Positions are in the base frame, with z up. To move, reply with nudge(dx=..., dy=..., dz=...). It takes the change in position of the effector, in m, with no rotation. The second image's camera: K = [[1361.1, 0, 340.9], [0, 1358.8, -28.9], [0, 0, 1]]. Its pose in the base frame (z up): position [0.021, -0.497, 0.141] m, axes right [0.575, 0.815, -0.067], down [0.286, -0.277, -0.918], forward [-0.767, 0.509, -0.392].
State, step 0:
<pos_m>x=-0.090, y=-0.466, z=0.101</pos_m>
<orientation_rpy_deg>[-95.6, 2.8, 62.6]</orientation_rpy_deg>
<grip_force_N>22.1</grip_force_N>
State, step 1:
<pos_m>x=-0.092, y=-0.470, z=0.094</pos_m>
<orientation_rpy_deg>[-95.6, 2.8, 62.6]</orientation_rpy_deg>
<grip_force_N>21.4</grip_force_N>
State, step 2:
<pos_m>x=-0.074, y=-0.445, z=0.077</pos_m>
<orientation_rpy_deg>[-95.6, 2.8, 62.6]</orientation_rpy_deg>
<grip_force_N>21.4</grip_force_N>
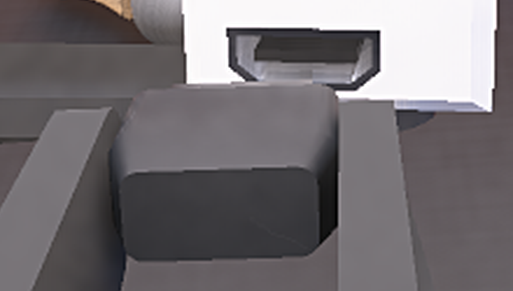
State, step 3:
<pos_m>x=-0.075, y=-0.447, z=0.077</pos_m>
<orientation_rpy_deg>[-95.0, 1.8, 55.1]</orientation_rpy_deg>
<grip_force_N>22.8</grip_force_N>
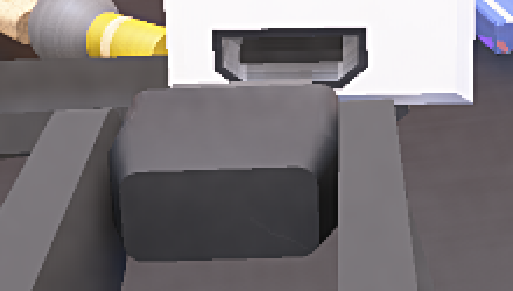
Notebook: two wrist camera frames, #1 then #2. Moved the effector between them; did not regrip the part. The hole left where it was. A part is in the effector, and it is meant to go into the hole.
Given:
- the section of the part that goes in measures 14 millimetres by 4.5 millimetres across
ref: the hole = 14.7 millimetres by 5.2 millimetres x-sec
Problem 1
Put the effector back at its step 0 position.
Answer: nudge(dx=-0.015, dy=-0.019, dz=0.024)
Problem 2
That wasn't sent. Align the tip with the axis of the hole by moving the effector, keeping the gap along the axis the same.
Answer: nudge(dx=0.002, dy=0.004, dz=0.000)
